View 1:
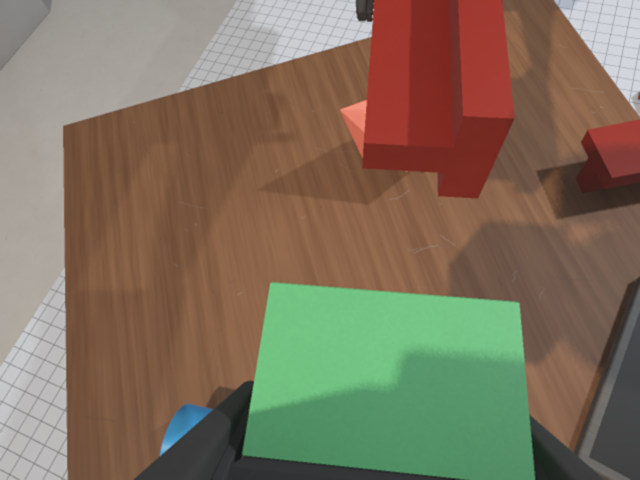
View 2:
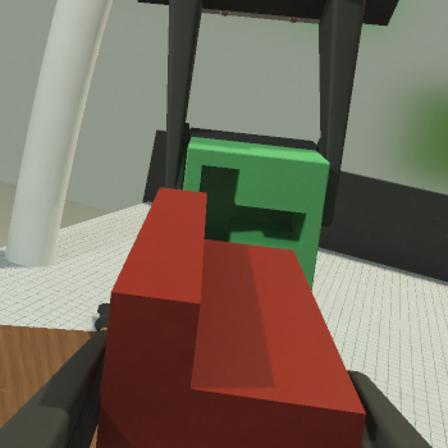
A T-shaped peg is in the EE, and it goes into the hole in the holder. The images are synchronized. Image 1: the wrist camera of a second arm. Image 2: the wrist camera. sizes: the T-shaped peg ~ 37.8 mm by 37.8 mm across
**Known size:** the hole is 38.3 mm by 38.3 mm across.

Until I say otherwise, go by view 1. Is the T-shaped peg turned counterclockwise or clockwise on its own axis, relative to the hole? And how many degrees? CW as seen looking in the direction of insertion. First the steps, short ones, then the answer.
Across its tip, its midline runs from [362, 156] to [494, 163]
Matched to the hole, that would run from [362, 156] to [494, 163]
So it's rolled about 0°
Answer: 0°

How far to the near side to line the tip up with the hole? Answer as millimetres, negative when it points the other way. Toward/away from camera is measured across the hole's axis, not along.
-0.1

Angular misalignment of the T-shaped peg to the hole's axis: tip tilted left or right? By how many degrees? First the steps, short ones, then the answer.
Tip at [427, 159]
50 mm back along its center line: [427, 39]
If it were straight, that would be at [428, 40]
The difference has a component of 0.6 px left
At about 3.03 px/mm, that's 0.6 / 3.03 = 0.2 mm
Its tail end leans asin(0.2 / 50) = 0° that way
Answer: 0°

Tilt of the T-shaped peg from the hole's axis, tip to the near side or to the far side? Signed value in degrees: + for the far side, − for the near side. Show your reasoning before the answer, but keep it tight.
Tip at [427, 159]
50 mm back along its center line: [427, 39]
If it were straight, that would be at [428, 40]
The difference has a component of 1.6 px to the near side
At about 2.48 px/mm, that's 1.6 / 2.48 = 0.6 mm
Its tail end leans asin(0.6 / 50) = 1° that way, so its tip points to the far side
Answer: +1

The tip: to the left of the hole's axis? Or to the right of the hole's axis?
Right

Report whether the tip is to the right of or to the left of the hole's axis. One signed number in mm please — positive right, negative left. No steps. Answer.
+10.6
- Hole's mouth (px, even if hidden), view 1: [383, 329]
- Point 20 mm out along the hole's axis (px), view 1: [386, 256]
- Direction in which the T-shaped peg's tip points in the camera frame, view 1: [-0.09, 0.89, -0.45]
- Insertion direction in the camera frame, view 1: [-0.10, 0.88, -0.46]
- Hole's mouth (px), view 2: [249, 224]
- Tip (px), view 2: [221, 262]
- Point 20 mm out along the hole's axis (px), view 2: [252, 239]
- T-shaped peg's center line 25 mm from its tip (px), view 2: [222, 295]
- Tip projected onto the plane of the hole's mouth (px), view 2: [220, 217]
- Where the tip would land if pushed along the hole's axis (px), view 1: [427, 331]

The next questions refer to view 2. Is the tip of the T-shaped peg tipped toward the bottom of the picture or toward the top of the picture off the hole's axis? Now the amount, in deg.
1° down
